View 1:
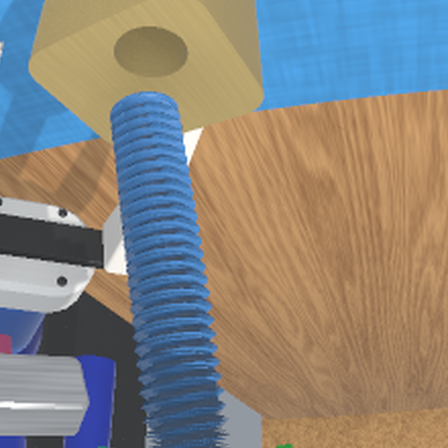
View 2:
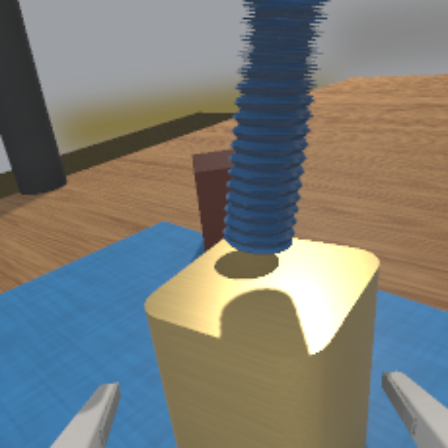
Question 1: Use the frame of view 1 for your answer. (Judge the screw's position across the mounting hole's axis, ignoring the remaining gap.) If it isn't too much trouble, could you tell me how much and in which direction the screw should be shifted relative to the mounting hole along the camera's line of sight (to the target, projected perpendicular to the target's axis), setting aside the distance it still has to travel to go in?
11.0 mm toward the camera
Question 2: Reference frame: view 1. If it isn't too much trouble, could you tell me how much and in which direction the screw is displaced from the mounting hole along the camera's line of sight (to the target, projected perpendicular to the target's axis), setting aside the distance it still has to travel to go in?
11.0 mm away from the camera
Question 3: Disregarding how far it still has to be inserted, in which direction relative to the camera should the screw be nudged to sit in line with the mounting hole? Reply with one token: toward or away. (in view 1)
toward
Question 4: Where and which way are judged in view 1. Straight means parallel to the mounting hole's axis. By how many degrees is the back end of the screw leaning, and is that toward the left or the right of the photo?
10°, toward the right.
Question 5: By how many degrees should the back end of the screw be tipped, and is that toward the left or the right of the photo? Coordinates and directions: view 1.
10°, toward the left.
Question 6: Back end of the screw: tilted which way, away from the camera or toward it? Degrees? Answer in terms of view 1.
Away from the camera, 3°
